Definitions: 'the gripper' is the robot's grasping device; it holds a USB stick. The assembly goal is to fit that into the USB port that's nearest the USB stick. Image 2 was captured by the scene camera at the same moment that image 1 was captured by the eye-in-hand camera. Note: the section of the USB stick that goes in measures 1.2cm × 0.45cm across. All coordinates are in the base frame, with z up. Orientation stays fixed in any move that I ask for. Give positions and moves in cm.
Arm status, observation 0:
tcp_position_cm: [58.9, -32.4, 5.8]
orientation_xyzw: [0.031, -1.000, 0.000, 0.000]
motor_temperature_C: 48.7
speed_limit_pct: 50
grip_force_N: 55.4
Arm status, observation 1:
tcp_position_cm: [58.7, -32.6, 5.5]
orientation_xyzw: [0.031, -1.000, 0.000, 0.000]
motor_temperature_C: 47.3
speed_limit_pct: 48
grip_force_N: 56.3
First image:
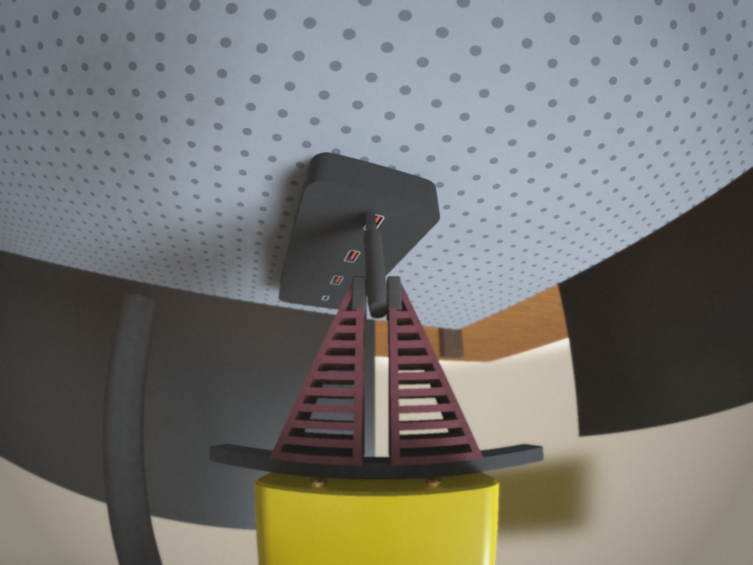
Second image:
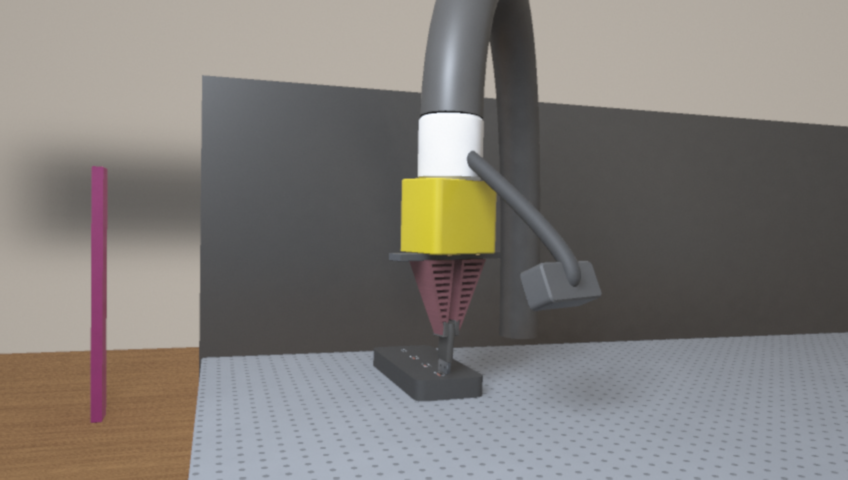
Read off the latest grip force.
56.3 N

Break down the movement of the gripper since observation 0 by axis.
[-0.2, -0.2, -0.3]

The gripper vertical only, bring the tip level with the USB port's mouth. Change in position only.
[0.0, 0.0, -0.2]
